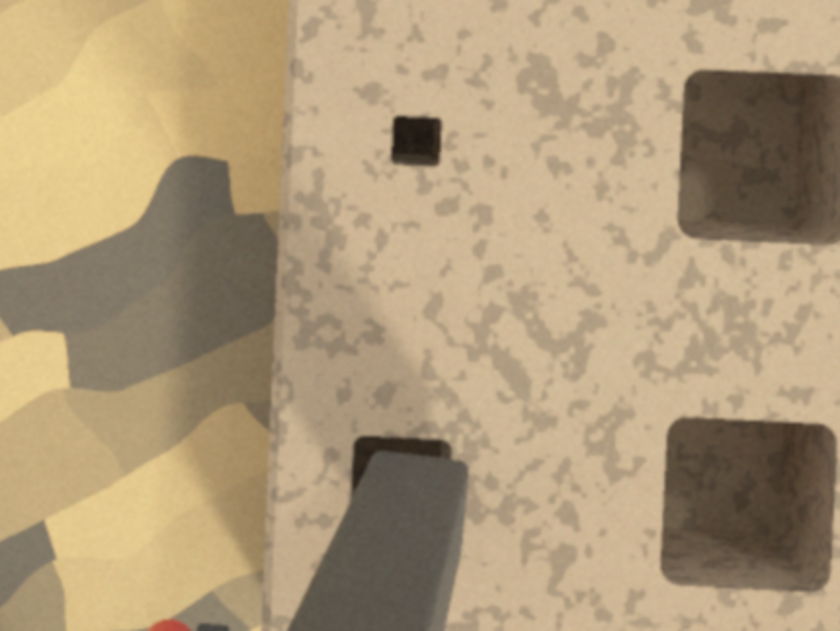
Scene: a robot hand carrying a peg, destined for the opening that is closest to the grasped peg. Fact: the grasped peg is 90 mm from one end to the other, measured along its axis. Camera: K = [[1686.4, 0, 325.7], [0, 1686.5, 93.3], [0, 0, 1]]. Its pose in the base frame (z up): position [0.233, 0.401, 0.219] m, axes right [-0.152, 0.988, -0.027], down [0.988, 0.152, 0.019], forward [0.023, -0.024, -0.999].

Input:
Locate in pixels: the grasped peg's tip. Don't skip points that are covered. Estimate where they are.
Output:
[417, 502]

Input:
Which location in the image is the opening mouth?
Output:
[400, 486]

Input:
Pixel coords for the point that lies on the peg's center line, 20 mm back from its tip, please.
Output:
[399, 554]

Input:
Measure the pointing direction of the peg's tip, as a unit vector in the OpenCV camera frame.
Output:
[0.14, -0.01, 0.99]

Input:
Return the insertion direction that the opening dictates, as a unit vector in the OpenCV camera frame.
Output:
[0.03, -0.02, 1.00]

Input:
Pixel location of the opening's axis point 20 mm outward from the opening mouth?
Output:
[403, 536]

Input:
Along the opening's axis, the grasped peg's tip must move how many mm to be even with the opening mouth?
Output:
Hard to tell when looking along the axis: about 0 to 15 mm. A side view would settle it.

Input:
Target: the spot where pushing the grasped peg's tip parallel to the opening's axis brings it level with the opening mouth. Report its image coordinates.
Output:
[415, 486]

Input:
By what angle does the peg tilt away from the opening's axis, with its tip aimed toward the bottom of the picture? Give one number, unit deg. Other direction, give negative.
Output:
0

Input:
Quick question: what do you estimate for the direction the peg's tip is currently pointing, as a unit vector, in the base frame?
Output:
[-0.01, 0.11, -0.99]

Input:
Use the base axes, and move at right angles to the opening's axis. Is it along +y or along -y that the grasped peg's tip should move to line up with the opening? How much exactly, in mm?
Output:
1.7 mm -y

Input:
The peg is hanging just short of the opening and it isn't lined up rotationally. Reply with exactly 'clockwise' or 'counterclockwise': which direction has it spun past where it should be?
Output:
clockwise

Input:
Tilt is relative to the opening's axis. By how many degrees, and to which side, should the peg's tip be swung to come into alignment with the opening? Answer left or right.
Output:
6 degrees, left
